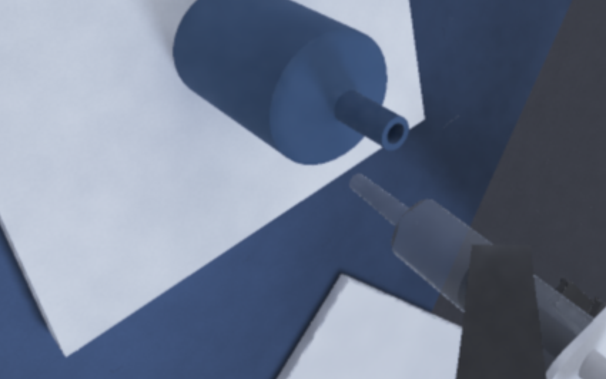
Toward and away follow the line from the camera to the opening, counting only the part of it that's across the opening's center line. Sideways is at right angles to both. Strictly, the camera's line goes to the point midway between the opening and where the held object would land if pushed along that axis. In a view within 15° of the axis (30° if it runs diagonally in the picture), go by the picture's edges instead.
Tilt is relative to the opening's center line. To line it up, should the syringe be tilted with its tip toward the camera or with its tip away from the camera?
Tilt it 3° with its tip away from the camera.
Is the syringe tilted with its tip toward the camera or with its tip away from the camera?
It's tilted 3° with its tip toward the camera.
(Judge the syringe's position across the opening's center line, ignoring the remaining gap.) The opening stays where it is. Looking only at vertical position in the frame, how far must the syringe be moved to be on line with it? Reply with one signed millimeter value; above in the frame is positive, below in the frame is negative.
+15 mm
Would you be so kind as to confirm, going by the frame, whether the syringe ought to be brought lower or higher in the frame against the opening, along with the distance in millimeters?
Higher, 15 mm
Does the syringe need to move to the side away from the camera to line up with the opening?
Yes
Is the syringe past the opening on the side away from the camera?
No
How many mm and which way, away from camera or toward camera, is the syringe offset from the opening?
4 mm toward the camera.
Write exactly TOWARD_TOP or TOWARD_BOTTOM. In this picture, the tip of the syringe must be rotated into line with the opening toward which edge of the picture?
TOWARD_BOTTOM
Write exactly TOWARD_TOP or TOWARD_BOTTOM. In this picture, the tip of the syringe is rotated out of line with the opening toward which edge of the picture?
TOWARD_TOP
